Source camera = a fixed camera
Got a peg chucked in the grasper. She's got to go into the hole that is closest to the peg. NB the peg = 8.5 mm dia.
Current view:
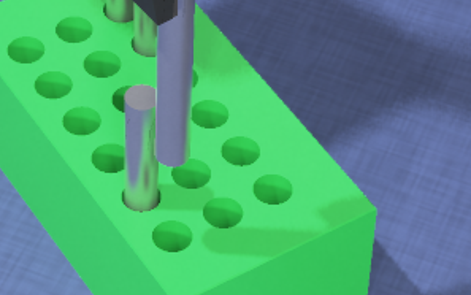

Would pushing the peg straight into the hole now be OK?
Yes. It's lined up and straight, so guide it straight in.
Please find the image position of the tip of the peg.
(172, 153)
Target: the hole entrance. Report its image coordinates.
(172, 236)
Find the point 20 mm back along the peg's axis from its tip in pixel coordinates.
(173, 96)
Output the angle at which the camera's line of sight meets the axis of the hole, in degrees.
39.6
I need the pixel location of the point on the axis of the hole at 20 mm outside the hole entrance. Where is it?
(173, 182)
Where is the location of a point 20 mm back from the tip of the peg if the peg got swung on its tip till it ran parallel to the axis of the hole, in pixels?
(173, 96)
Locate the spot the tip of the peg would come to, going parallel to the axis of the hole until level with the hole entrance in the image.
(170, 236)
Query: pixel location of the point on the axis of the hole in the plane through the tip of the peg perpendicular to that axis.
(174, 153)
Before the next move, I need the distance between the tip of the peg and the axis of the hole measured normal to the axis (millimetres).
0.4
